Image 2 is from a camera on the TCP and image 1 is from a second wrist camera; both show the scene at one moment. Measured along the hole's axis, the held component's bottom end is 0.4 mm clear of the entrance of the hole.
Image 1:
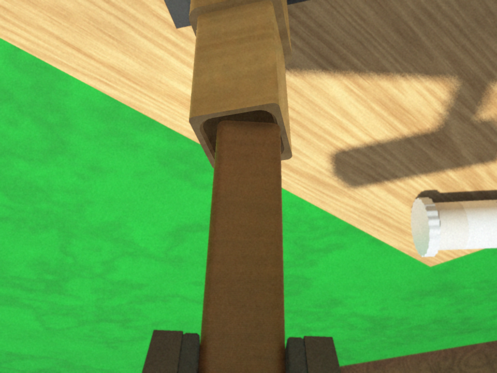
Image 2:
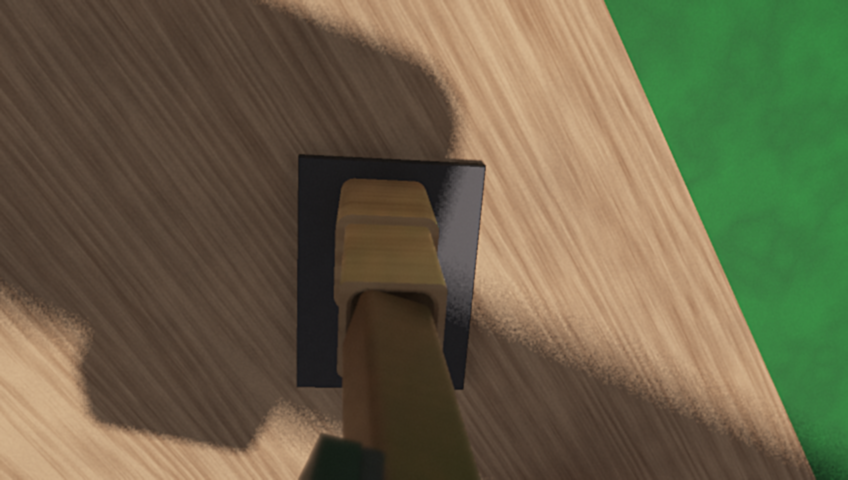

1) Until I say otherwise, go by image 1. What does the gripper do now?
Turn the held component 17° counterclockwise, as seen from its tail end. Move the held component 0.9 mm left. Then slide it straight in.
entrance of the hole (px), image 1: (243, 139)
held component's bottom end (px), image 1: (247, 141)
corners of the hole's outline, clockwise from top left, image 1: (199, 122), (270, 110), (283, 155), (219, 164)
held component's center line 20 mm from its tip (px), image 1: (245, 227)
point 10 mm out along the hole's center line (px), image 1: (243, 179)
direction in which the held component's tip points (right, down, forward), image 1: [0.02, -0.83, 0.55]
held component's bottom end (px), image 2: (386, 329)
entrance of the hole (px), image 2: (391, 331)
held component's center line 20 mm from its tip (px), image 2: (395, 393)
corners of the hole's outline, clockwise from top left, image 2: (350, 291), (436, 294), (430, 369), (347, 368)
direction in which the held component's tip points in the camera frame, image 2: [-0.12, -0.33, 0.94]
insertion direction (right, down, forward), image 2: [-0.09, -0.33, 0.94]
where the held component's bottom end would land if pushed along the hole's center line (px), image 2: (386, 328)
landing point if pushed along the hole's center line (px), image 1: (247, 140)
